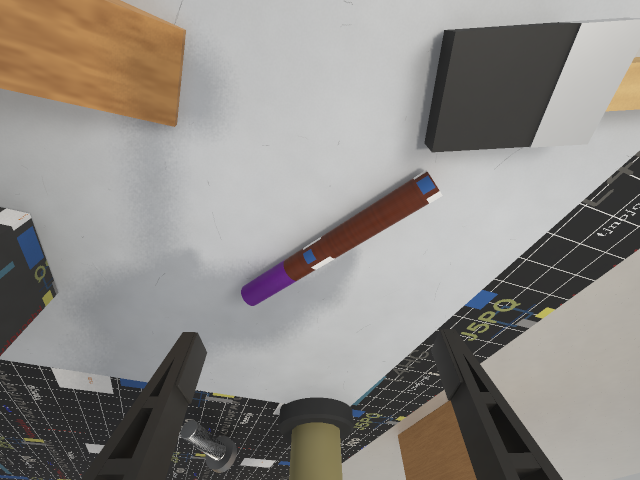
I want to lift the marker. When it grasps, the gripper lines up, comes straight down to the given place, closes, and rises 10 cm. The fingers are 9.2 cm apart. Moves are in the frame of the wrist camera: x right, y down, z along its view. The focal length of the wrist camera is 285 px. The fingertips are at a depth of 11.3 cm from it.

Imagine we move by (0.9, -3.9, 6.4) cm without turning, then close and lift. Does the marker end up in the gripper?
Yes
